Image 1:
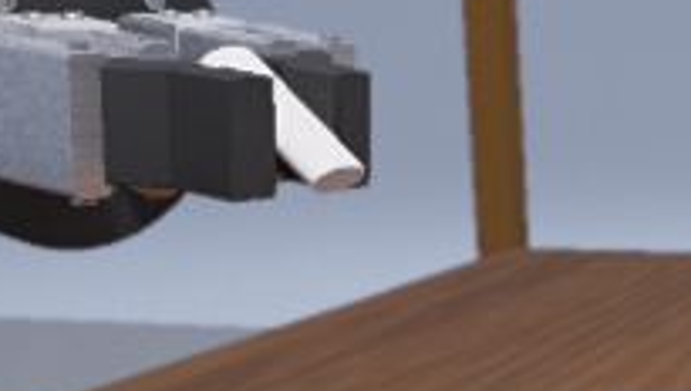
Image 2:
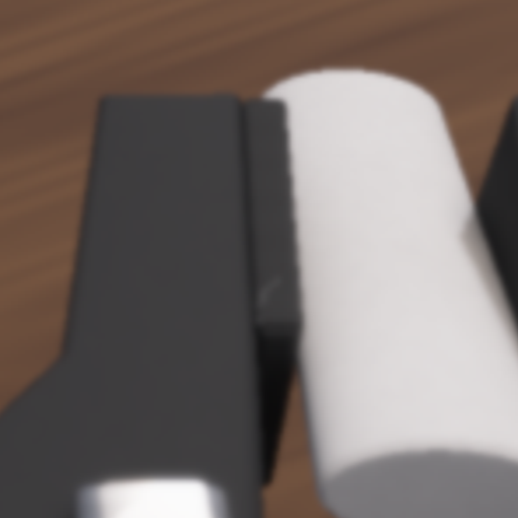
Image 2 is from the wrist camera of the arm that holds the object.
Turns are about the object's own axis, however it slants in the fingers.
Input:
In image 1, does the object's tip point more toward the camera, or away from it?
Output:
Toward
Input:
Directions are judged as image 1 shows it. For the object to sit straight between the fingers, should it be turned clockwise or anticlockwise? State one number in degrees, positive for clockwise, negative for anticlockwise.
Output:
5
